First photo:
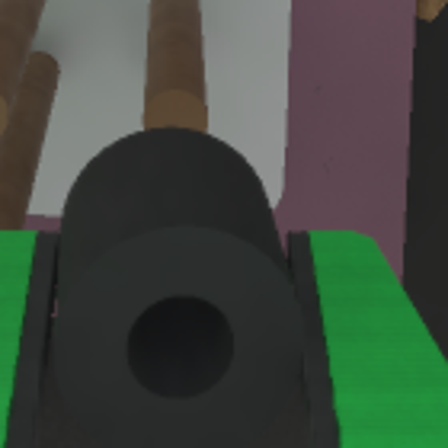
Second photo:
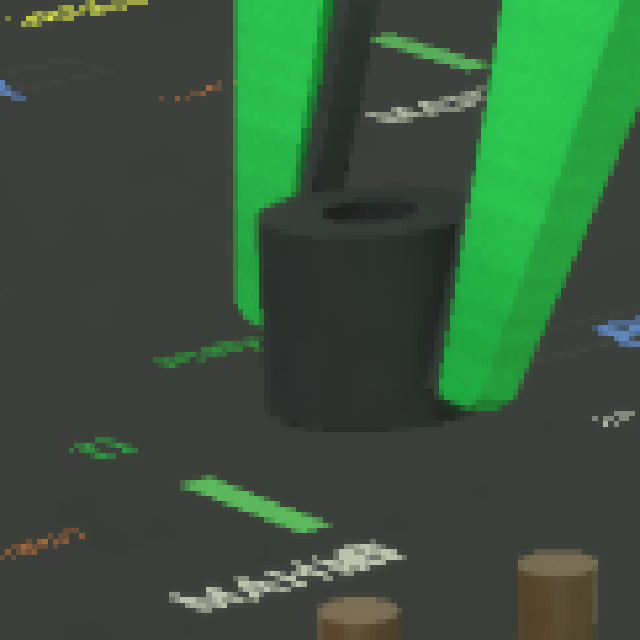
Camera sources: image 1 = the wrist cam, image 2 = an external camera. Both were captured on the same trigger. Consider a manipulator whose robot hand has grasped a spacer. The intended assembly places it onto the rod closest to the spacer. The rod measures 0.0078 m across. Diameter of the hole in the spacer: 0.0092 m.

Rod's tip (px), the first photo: [175, 121]
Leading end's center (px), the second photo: [377, 404]
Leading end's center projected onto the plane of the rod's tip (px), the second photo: [376, 610]
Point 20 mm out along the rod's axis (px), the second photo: [359, 407]
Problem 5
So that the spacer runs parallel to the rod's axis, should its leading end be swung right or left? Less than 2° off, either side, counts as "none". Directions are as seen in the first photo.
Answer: Right
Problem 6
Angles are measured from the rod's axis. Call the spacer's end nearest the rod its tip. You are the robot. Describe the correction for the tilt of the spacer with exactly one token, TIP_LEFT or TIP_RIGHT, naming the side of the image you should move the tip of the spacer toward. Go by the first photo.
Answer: TIP_RIGHT
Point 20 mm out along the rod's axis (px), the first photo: [176, 213]
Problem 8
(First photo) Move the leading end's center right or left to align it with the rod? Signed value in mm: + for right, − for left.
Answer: +1
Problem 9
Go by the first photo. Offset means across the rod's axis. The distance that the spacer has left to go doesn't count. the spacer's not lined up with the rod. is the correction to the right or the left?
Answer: to the right
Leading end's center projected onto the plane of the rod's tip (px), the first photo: [167, 133]
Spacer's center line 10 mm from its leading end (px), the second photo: [373, 298]
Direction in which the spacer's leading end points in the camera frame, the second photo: [0.06, 0.90, 0.44]
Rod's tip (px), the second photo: [358, 610]
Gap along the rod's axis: 20 mm
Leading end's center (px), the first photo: [166, 228]
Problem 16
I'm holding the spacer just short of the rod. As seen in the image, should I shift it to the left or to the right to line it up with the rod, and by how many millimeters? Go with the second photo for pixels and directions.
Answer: To the left, 2 mm
